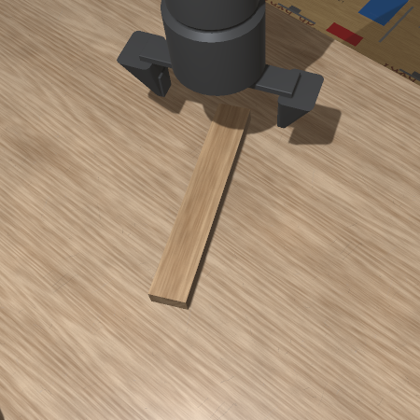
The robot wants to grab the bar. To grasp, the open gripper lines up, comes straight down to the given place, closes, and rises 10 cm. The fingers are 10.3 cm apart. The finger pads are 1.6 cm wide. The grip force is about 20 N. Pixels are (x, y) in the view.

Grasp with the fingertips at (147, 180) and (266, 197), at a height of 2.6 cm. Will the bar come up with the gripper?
No.
